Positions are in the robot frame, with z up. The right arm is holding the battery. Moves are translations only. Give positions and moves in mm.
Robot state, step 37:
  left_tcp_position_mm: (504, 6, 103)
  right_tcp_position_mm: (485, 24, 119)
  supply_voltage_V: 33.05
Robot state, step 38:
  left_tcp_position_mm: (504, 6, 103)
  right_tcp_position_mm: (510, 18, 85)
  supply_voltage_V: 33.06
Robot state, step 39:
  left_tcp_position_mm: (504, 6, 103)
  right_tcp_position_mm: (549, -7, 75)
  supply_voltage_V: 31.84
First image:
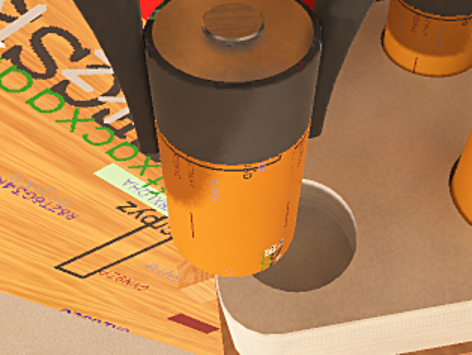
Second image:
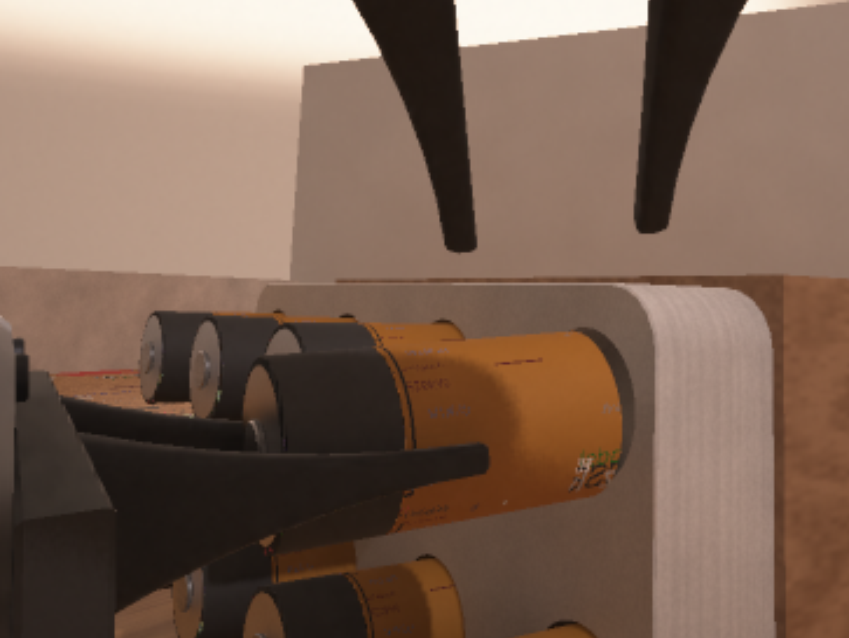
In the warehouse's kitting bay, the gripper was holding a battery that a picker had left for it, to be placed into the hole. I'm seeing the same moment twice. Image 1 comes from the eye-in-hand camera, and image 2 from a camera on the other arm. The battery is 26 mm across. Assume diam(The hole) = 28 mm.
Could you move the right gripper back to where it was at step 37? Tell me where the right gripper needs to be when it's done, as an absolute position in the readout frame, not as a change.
(485, 24, 119)
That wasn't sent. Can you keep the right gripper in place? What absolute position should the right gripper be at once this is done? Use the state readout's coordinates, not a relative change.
(549, -7, 75)
